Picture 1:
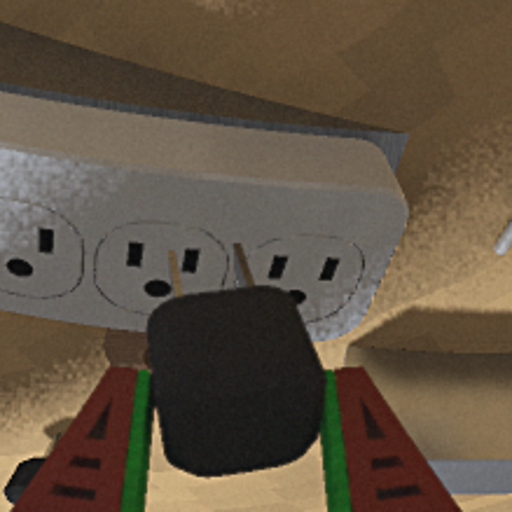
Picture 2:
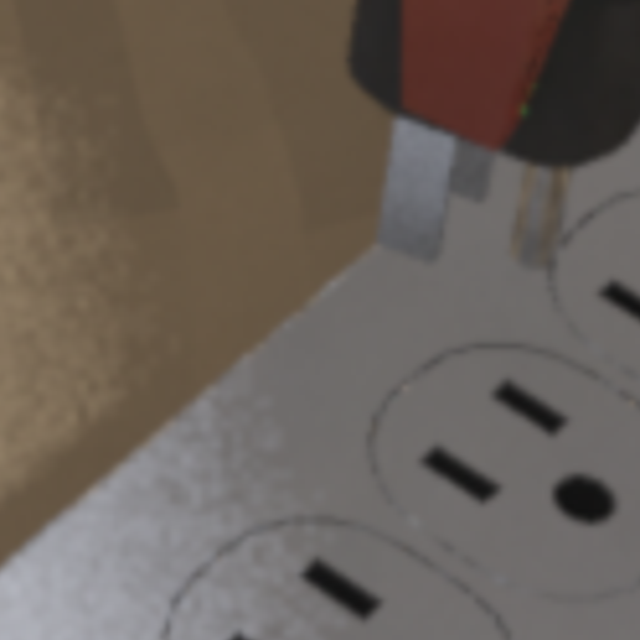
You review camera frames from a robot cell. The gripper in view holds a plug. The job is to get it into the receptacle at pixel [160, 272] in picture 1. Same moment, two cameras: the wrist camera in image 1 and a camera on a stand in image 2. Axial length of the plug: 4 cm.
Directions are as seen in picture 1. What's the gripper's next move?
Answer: Tilt the plug's back end 7° to the left and 6° further from the camera, pivoting on its tip. Twist it 11° clockwise, as seen from its back end. Move the plug 10 mm to the left and 15 mm further from the camera. Then slide it straight in.
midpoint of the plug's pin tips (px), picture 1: (205, 277)
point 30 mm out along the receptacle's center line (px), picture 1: (157, 376)
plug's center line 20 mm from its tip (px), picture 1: (223, 347)
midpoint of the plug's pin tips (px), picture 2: (478, 239)
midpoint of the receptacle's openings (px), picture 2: (536, 467)
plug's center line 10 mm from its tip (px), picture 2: (493, 157)
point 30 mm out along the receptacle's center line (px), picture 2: (600, 256)
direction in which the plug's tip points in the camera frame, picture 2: [-0.12, 0.83, 0.55]
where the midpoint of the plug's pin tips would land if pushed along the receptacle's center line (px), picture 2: (450, 344)
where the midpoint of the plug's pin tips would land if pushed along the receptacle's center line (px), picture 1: (203, 227)
